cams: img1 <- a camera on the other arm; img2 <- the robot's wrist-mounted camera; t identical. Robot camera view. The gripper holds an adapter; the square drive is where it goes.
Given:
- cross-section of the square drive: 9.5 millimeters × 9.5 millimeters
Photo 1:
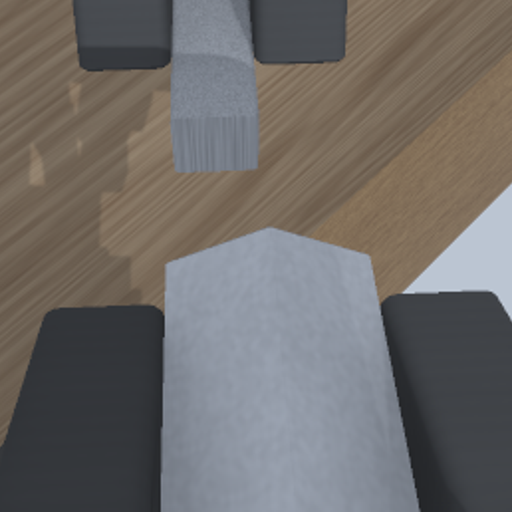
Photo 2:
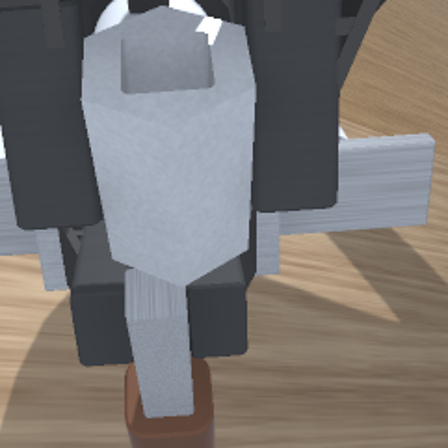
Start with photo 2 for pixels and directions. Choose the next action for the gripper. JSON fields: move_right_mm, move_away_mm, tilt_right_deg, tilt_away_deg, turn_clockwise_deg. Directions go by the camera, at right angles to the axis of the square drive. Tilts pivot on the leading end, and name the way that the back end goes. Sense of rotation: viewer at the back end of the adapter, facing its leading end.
{"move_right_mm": -4.3, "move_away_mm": 0.4, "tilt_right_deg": 0, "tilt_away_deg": 0, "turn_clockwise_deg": 0}
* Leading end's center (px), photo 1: (266, 286)
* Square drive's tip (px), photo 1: (215, 145)
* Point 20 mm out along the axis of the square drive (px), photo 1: (221, 320)
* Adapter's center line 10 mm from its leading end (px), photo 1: (275, 395)
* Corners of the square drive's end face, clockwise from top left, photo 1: (169, 118), (259, 115), (258, 169), (175, 172)
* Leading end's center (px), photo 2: (178, 225)
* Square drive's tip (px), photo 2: (155, 292)
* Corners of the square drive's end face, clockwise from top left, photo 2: (125, 269), (183, 265), (187, 316), (125, 320)
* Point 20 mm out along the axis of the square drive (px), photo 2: (145, 210)
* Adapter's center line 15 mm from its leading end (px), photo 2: (172, 149)
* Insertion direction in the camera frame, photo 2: [0.05, 0.65, 0.75]
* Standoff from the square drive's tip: 17 mm
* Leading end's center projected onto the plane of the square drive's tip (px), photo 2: (183, 291)
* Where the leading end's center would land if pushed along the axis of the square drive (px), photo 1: (254, 145)
